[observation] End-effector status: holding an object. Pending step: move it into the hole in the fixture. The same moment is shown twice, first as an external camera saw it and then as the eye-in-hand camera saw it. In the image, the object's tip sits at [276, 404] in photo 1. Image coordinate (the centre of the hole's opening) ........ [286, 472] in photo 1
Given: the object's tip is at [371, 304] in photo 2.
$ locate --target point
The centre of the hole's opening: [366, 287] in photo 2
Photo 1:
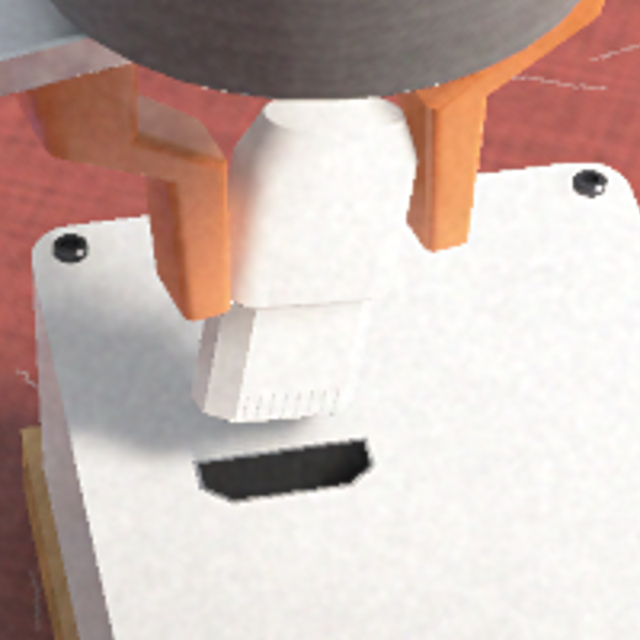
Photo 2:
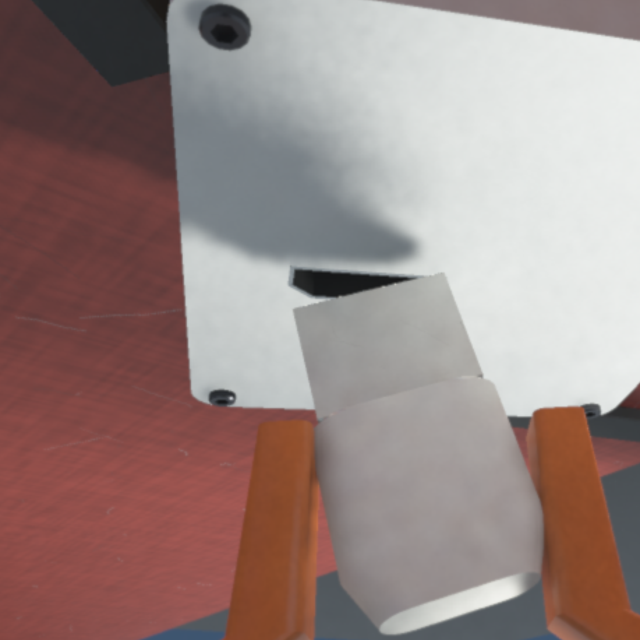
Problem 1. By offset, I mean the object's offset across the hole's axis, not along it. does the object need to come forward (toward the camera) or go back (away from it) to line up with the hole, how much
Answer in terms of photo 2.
back, 6.0 mm
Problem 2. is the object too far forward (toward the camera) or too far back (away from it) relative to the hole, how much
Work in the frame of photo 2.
too far forward, 6.0 mm
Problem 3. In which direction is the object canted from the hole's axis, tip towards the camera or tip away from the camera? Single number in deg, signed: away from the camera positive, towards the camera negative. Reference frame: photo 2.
8
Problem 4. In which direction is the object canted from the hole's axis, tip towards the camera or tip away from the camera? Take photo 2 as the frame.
away
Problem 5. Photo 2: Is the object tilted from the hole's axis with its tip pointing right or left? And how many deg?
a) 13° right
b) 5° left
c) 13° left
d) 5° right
c
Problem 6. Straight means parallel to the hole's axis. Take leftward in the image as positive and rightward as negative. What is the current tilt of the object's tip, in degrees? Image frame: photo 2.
13°
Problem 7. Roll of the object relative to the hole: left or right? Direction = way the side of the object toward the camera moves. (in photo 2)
left
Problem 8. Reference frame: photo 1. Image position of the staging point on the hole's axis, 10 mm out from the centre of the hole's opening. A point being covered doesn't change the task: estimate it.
[286, 415]
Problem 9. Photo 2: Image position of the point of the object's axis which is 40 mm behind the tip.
[454, 580]
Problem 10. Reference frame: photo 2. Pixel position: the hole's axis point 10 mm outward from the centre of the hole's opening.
[366, 346]
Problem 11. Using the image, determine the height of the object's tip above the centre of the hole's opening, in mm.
6.4 mm
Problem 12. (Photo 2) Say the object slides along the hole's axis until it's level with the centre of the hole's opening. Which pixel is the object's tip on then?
[371, 265]
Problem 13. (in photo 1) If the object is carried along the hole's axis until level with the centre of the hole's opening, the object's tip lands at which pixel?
[276, 440]
